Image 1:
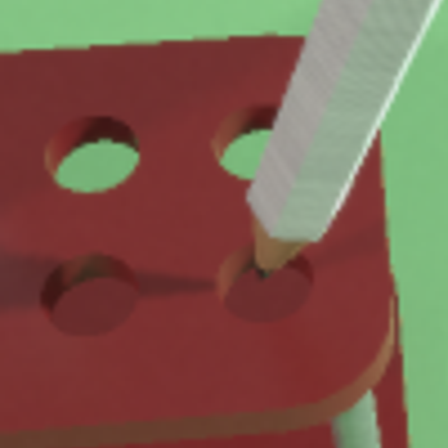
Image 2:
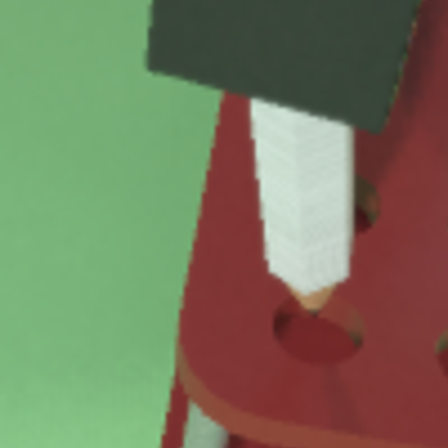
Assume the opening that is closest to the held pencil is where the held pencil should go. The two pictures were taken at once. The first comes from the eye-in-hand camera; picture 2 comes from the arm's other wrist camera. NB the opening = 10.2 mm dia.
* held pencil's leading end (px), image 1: [261, 276]
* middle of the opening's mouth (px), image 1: [264, 281]
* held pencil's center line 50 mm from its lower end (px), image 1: [374, 15]
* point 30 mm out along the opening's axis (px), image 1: [225, 105]
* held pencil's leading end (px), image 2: [313, 312]
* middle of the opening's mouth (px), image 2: [318, 327]
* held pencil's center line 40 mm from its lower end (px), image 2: [306, 154]
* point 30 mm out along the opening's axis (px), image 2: [367, 146]
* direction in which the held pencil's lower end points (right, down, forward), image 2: [0.18, 0.26, 0.95]
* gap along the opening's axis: 2.4 mm
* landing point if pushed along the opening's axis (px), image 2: [310, 325]
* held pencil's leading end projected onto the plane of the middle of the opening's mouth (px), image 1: [263, 288]

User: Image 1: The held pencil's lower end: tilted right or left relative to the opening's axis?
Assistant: left

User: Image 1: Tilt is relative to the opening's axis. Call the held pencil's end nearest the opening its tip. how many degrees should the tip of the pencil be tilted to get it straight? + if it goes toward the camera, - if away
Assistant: +10.5°

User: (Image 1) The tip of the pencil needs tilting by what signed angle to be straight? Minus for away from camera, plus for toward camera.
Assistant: +10.5°
